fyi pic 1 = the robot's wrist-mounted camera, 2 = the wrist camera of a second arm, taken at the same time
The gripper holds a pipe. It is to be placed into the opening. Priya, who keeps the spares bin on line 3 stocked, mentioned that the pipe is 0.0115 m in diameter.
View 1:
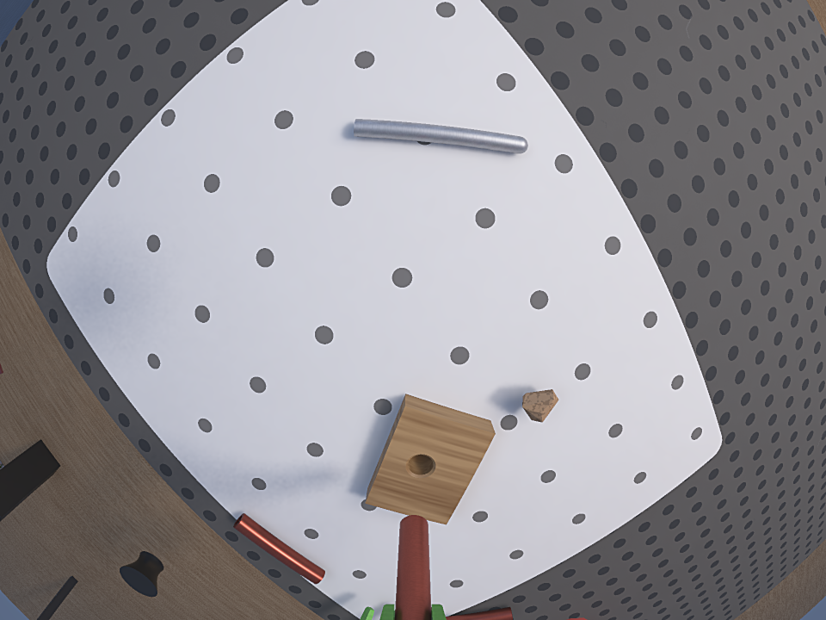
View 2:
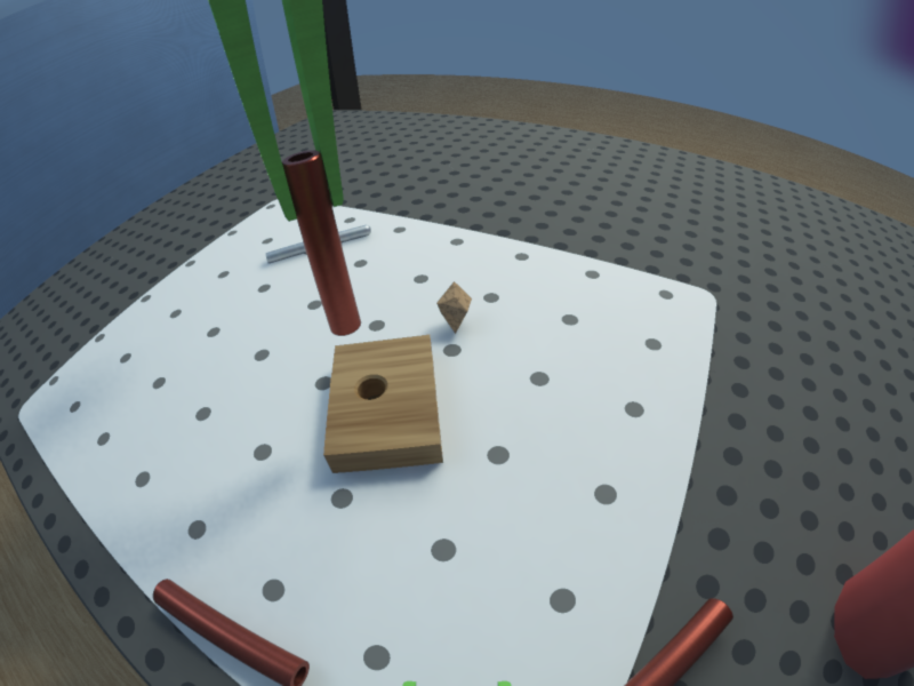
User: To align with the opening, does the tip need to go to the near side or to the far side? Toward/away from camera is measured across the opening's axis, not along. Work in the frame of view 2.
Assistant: Far side

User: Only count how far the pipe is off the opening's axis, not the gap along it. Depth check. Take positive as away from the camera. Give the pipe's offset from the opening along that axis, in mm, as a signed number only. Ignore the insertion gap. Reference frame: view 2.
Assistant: -3.8

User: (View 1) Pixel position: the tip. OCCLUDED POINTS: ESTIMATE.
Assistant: [414, 525]

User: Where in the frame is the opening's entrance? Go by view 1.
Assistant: [420, 466]

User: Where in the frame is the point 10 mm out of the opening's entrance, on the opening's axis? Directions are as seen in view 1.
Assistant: [421, 478]

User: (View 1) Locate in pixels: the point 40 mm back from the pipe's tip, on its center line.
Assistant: [413, 602]

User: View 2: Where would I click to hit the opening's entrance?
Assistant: [370, 386]

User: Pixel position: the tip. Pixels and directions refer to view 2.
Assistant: [345, 325]

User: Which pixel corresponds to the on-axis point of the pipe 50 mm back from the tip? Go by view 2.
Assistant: [310, 195]

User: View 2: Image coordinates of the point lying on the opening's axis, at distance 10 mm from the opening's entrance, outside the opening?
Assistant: [366, 370]

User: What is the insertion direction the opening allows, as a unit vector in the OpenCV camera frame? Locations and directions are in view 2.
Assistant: [0.06, 0.73, 0.68]

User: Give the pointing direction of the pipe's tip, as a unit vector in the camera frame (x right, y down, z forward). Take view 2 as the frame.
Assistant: [0.08, 0.74, 0.67]

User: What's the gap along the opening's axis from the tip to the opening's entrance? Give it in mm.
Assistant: 37.6 mm

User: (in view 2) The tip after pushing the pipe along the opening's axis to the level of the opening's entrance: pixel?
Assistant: [366, 395]

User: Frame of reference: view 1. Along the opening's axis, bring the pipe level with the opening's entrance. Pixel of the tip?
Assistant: [413, 472]
